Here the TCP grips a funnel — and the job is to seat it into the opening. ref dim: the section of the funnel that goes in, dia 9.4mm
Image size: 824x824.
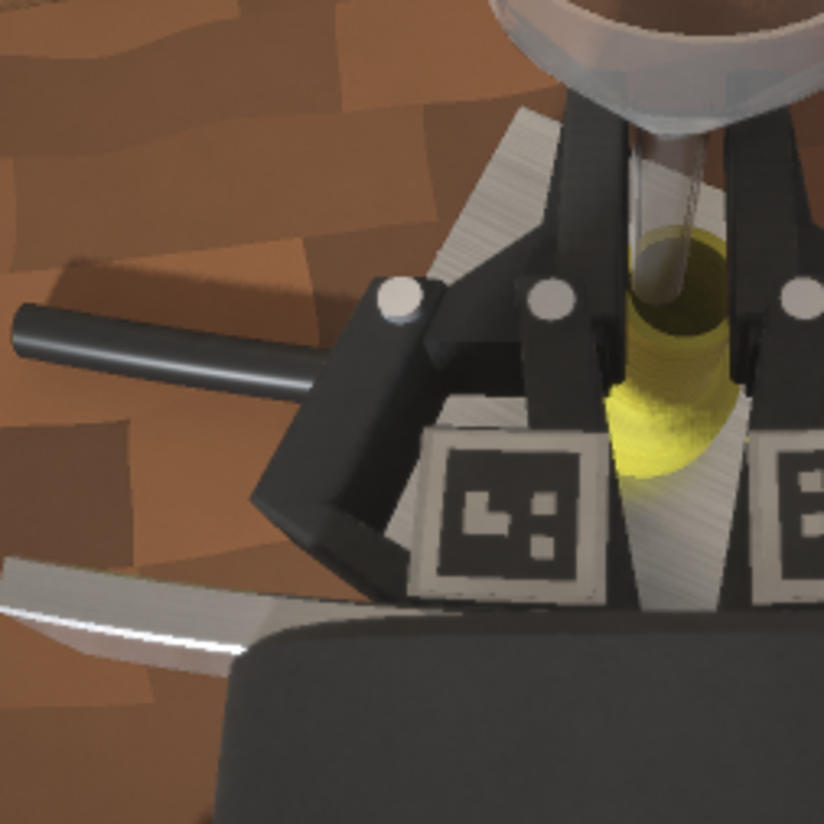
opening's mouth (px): (682, 286)
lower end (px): (656, 282)
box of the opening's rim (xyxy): [628, 237, 735, 337]
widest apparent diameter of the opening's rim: 109 px
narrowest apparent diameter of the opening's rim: 99 px
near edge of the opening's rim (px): (665, 333)
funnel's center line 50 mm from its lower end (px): (678, 59)
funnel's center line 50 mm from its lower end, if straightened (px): (714, 105)
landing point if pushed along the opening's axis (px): (656, 284)
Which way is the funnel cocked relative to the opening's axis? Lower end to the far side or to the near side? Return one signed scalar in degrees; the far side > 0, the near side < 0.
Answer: -5
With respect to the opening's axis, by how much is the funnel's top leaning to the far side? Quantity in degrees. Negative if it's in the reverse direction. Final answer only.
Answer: 5
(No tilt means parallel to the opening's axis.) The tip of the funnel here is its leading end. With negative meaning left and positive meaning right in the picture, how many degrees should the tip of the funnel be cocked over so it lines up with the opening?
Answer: -6°
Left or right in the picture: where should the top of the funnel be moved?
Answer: Right
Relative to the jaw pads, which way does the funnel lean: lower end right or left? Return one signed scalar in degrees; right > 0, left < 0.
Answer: -4
